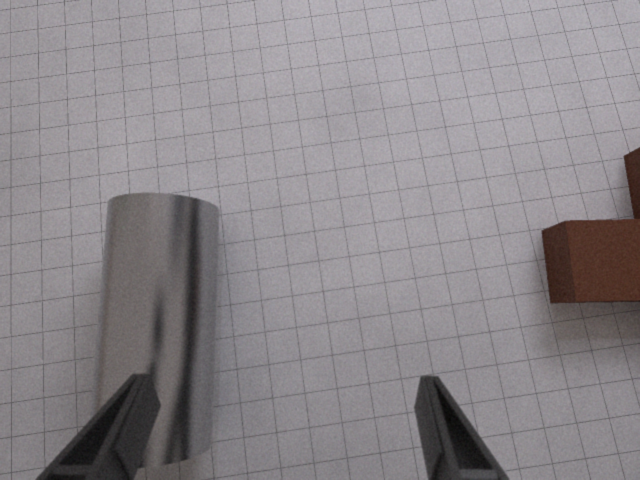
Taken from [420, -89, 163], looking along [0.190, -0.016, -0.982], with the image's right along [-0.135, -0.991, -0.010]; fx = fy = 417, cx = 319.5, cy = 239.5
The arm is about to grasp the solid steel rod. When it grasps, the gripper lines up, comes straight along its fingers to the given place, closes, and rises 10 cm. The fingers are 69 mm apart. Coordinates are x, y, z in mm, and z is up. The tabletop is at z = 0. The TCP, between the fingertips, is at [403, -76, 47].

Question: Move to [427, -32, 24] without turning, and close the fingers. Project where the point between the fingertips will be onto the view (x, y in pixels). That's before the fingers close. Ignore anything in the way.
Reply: [151, 324]

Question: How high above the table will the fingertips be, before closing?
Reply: 24 mm

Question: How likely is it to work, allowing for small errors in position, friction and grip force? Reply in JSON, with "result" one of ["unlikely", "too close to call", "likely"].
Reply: {"result": "likely"}
